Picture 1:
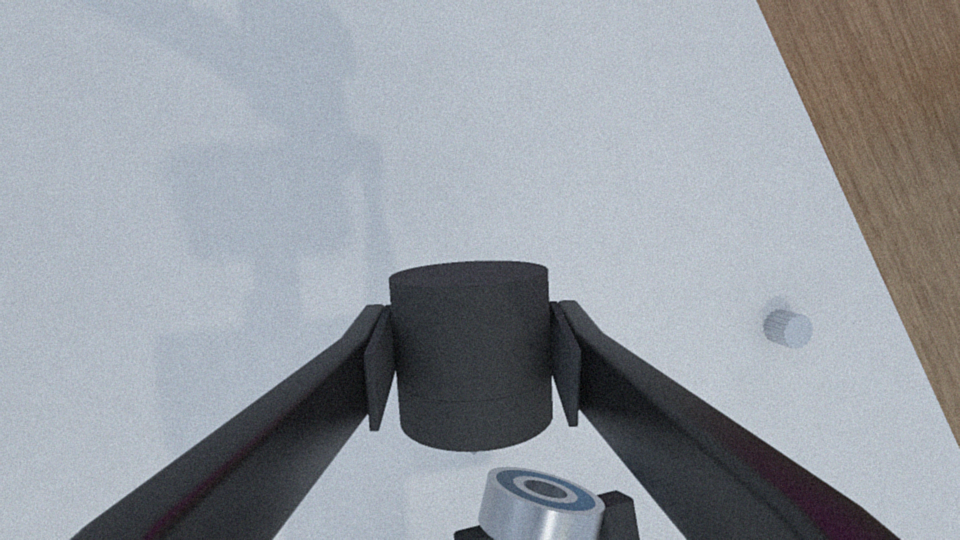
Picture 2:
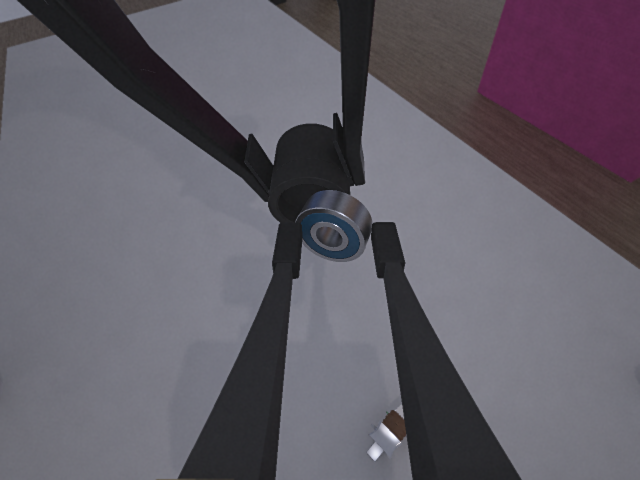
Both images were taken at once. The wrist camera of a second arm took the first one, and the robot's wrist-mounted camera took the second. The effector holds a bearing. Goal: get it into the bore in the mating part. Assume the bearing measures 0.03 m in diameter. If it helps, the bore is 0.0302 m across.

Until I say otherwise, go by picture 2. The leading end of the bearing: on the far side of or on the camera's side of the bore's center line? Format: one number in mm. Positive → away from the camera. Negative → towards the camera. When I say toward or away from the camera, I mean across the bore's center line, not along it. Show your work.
Picture 2: leading end at [337, 218], bore at [309, 207]
Picture 1: leading end at [545, 488], bore at [476, 416]
Let g be the gap along the axis, d the offset away from picture 2's camera, and s the offset to the right in picture 2
s ≈ 12.9 mm
In picture 2 it looks 4.0 mm out along the axis: 0.76 g + 0.65 d - 0.03 s = 4.0
In picture 1 it looks 18.7 mm out along the axis: 0.92 g - 0.38 d - 0.12 s = 18.7
Solving: g = 16.7 mm, d = -12.8 mm
Answer: -12.8
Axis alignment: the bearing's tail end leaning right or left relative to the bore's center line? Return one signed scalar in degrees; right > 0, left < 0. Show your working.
Leading end at [337, 218]
10 mm back along its center line: [330, 235]
If it were straight, that would be at [337, 238]
The difference has a component of 8.1 px left
At about 2.48 px/mm, that's 8.1 / 2.48 = 3.3 mm
Its tail end leans asin(3.3 / 10) = 19° that way, so its leading end points right
Answer: -19
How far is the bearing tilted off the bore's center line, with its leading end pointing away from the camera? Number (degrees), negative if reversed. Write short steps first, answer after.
Leading end at [337, 218]
10 mm back along its center line: [330, 235]
If it were straight, that would be at [337, 238]
The difference has a component of 1.5 px towards the camera
At about 1.47 px/mm, that's 1.5 / 1.47 = 1.0 mm
Its tail end leans asin(1.0 / 10) = 6° that way, so its leading end points away from the camera
Answer: +6
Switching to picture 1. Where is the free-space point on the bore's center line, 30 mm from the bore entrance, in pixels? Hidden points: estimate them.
[482, 521]
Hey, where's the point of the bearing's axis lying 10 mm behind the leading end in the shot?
[536, 528]
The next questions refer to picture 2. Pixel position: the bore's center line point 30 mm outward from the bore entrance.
[306, 260]
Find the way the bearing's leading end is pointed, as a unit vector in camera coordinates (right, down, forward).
[0.35, -0.69, 0.63]
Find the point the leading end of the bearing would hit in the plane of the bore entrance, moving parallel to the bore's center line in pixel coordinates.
[337, 189]
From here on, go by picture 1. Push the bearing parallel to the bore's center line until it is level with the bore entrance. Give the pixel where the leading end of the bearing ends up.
[542, 425]
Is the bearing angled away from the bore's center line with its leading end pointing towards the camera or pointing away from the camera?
away
